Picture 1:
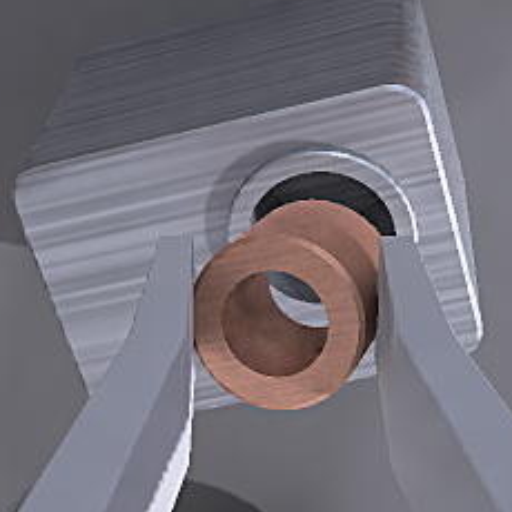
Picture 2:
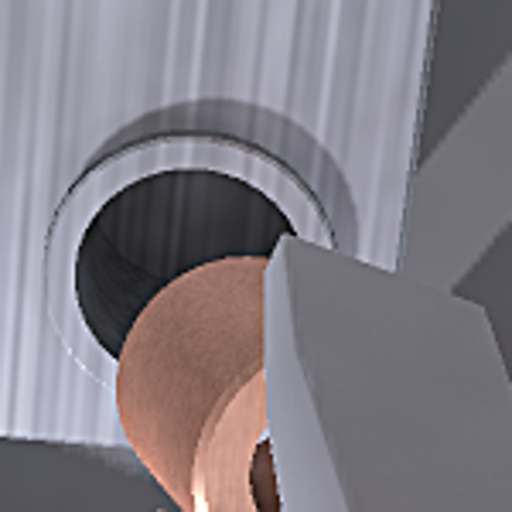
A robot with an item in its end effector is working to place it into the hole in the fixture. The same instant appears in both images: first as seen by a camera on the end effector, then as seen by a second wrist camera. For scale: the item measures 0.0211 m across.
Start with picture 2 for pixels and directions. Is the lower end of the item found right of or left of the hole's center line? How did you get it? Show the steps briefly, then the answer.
Leading end at [236, 378], hole at [190, 279]
Gap along the axis ≈ 19.8 mm
Pushed straight in, it lands at [235, 294]
Its miss has a component of 44.9 px right
Scale that way ≈ 10.88 px/mm
Offset = 44.9 / 10.88 = 4.1 mm
=> Right
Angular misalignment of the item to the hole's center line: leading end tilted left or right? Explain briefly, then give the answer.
Leading end at [236, 378]
10 mm back along its center line: [276, 415]
If it were straight, that would be at [237, 427]
The difference has a component of 38.2 px right
At about 12.54 px/mm, that's 38.2 / 12.54 = 3.0 mm
Its rear end leans asin(3.0 / 10) = 17° that way, so its leading end points left
=> Left
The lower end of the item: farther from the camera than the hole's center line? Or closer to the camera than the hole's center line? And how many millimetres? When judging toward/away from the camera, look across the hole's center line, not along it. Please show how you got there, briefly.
Picture 2: leading end at [236, 378], hole at [190, 279]
Picture 1: leading end at [315, 279], hole at [321, 239]
Let g be the gap along the axis, d the offset away from picture 2's camera, and s the offset to the right in picture 2
s ≈ 4.1 mm
In picture 2 it looks 8.2 mm out along the axis: 0.35 g + 0.94 d - 0.03 s = 8.2
In picture 1 it looks 5.3 mm out along the axis: 0.46 g - 0.36 d - 0.81 s = 5.3
Solving: g = 19.9 mm, d = 1.5 mm
=> Farther, 1.5 mm
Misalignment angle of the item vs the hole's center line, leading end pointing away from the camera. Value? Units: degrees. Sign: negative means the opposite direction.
5
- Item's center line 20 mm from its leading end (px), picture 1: [278, 319]
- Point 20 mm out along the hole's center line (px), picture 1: [316, 309]
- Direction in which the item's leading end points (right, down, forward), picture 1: [0.26, -0.20, 0.95]
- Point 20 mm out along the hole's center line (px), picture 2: [187, 362]
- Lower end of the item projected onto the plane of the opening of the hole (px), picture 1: [320, 211]
